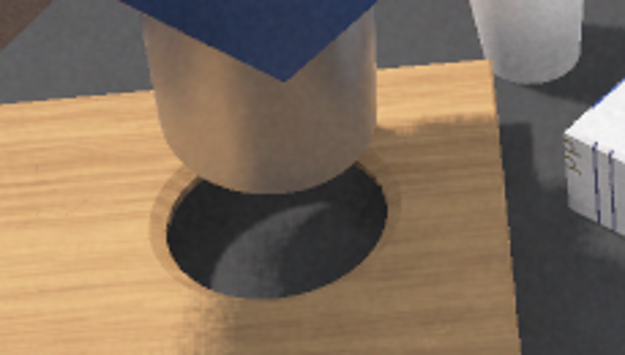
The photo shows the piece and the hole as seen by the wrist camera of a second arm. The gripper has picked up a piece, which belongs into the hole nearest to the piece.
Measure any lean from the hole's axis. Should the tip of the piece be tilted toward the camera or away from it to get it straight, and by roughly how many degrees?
Toward the camera, 10°
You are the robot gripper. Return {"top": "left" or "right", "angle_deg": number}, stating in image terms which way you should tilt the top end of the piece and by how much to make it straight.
{"top": "left", "angle_deg": 5}
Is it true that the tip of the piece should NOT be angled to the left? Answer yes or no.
yes
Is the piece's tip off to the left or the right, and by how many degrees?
The left, 5°
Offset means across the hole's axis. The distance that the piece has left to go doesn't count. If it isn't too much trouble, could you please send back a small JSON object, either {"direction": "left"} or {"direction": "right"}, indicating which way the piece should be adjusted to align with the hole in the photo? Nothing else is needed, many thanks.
{"direction": "left"}
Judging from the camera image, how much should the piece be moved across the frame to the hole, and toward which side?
2 mm toward the left
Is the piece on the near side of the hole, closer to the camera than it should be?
No
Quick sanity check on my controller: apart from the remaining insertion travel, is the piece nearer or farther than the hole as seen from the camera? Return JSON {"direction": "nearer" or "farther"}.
{"direction": "farther"}
